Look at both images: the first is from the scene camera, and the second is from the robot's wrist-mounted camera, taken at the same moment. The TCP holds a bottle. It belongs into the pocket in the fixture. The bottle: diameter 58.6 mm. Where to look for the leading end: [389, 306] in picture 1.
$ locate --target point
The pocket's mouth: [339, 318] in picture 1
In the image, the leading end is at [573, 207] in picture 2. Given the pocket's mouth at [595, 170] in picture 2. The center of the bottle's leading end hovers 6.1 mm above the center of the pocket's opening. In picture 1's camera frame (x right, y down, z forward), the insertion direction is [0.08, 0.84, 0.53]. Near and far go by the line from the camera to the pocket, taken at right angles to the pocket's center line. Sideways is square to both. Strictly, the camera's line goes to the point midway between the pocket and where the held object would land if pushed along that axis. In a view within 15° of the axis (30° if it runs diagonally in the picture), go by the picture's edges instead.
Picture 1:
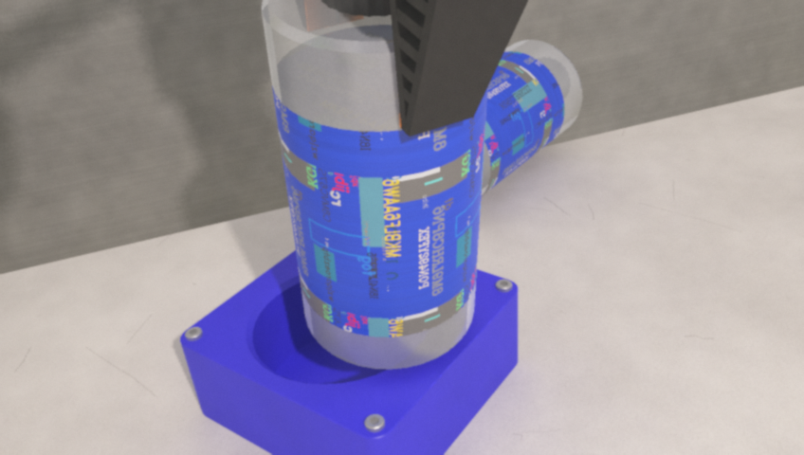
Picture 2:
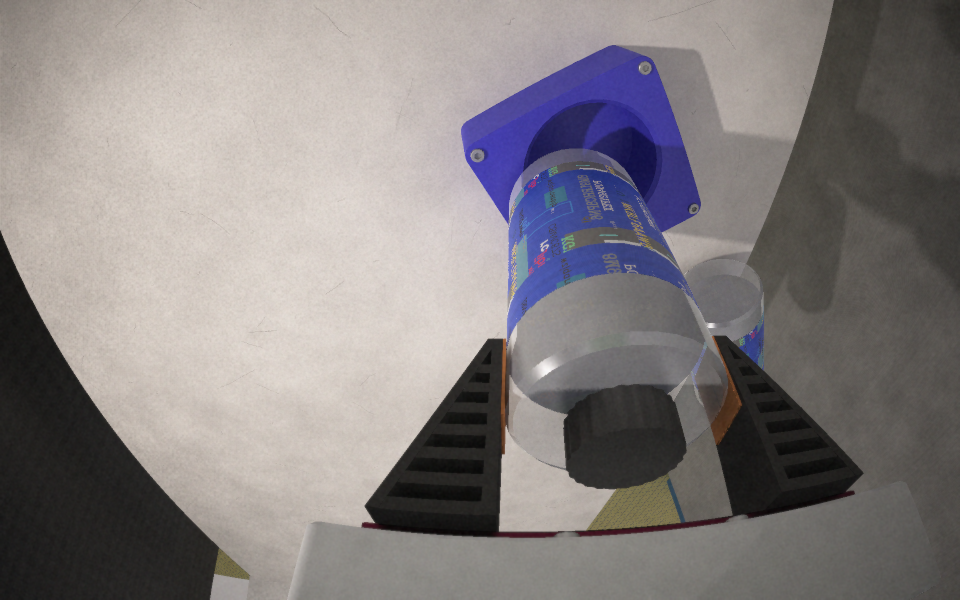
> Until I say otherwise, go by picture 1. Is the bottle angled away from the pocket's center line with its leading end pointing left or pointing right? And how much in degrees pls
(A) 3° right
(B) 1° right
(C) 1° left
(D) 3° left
D

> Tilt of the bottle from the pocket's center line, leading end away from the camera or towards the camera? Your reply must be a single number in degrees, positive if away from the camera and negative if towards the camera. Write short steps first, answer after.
Leading end at [389, 306]
50 mm back along its center line: [385, 193]
If it were straight, that would be at [375, 181]
The difference has a component of 11.3 px towards the camera
At about 1.57 px/mm, that's 11.3 / 1.57 = 7.2 mm
Its back end leans asin(7.2 / 50) = 8° that way, so its leading end points away from the camera
Final answer: +8

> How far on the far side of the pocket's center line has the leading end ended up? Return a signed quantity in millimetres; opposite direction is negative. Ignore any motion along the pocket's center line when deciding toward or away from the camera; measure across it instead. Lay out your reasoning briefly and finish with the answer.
Picture 1: leading end at [389, 306], pocket at [339, 318]
Picture 2: leading end at [573, 207], pocket at [595, 170]
Let g be the gap along the axis, d the offset away from picture 1's camera, and s the offset to the right in picture 1
s ≈ 18.1 mm
In picture 1 it looks 0.9 mm out along the axis: 0.79 g + 0.62 d - 0.03 s = 0.9
In picture 2 it looks -18.4 mm across the axis (right is positive): 0.51 d - 0.86 s = -18.4
Solving: g = 6.2 mm, d = -5.6 mm
Final answer: -5.6
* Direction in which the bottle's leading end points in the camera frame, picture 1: [0.02, 0.76, 0.64]
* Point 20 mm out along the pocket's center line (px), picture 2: [610, 189]
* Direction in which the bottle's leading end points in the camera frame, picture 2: [0.06, -0.63, 0.78]
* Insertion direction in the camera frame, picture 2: [-0.09, -0.63, 0.77]
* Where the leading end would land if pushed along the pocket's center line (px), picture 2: [570, 201]
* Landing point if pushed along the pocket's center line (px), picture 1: [391, 320]

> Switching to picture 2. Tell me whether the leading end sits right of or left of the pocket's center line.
Left

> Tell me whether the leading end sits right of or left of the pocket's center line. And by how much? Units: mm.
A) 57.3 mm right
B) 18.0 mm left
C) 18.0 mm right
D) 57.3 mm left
B
